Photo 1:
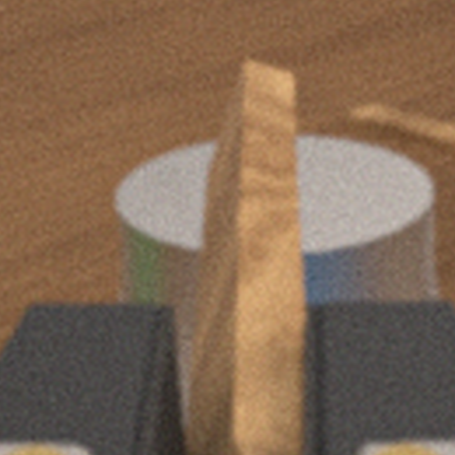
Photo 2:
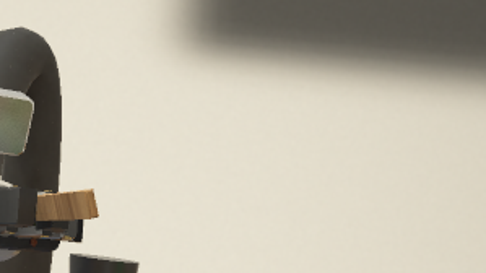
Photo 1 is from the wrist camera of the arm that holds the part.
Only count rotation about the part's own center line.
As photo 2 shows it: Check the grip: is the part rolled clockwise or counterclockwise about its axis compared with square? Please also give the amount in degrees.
counterclockwise, 20 degrees

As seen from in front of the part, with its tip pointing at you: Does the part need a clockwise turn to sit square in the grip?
yes
